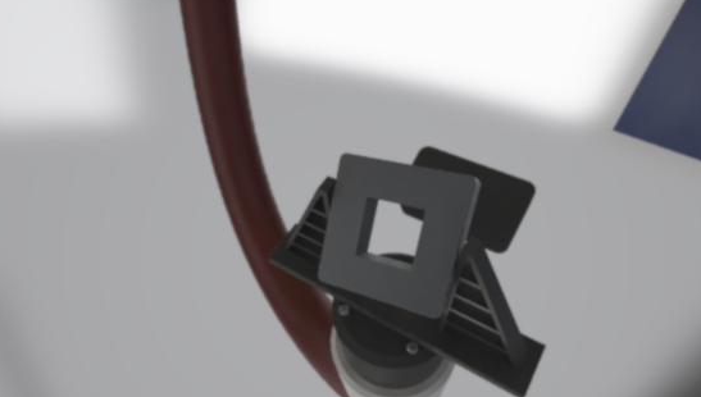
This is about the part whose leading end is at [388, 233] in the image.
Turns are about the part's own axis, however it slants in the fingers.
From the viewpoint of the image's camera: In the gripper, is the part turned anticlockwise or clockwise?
Anticlockwise
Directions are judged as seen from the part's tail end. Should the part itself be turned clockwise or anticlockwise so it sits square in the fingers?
Anticlockwise
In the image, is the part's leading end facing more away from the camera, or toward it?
Toward
